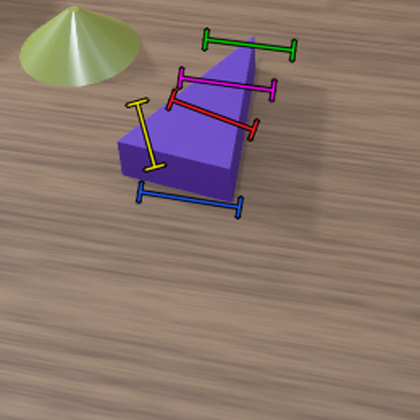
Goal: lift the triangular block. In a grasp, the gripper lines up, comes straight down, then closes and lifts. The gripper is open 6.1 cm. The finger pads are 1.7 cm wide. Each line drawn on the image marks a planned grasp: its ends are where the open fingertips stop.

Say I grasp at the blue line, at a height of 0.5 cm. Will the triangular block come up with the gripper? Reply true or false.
false
